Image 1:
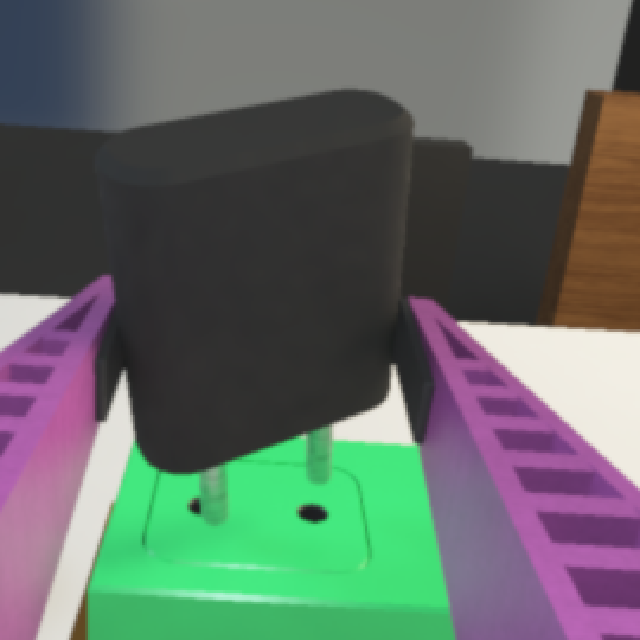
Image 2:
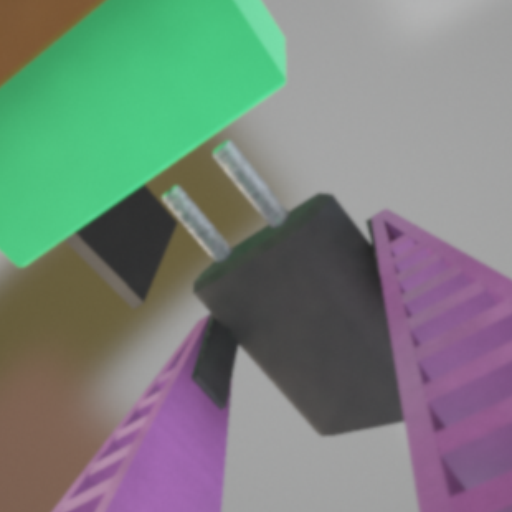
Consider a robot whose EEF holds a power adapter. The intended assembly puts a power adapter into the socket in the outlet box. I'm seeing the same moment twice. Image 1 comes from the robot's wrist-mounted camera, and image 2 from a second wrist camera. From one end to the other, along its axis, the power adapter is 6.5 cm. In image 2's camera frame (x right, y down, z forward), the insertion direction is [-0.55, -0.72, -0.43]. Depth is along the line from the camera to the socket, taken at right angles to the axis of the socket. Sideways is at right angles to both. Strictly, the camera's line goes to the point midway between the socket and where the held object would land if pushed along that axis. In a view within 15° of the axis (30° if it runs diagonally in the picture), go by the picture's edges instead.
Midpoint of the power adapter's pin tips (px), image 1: (268, 496)
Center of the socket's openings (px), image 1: (258, 509)
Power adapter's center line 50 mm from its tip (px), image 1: (263, 232)
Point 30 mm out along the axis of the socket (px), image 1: (271, 354)
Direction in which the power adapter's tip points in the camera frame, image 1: [0.01, 0.84, 0.54]
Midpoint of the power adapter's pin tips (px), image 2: (193, 169)
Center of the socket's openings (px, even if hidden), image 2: (182, 134)
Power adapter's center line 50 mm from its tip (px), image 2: (347, 355)
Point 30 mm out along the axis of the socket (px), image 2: (270, 245)
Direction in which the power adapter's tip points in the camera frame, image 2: [-0.62, -0.76, -0.22]
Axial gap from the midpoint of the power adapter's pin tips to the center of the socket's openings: 6.0 mm
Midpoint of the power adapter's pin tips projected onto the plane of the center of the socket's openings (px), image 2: (173, 144)
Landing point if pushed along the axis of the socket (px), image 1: (265, 526)

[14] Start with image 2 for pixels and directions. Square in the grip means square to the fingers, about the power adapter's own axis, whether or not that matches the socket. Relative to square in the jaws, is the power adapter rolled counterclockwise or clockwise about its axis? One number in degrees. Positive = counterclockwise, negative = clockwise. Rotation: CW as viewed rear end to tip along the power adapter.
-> +28

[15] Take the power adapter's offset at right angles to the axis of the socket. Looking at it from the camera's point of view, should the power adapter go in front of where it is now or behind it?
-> behind

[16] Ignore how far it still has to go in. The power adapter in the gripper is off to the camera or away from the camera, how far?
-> To the camera, 3.9 mm.

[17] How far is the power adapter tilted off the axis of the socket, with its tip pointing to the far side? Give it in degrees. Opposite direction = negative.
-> +13

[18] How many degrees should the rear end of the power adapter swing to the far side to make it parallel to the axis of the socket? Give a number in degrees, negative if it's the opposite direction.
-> +13

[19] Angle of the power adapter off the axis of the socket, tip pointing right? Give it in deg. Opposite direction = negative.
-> -1

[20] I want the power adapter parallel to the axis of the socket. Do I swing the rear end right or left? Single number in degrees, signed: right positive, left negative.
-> -1

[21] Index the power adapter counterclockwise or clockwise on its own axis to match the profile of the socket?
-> Clockwise

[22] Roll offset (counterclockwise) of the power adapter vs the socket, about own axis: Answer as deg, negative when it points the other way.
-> +27
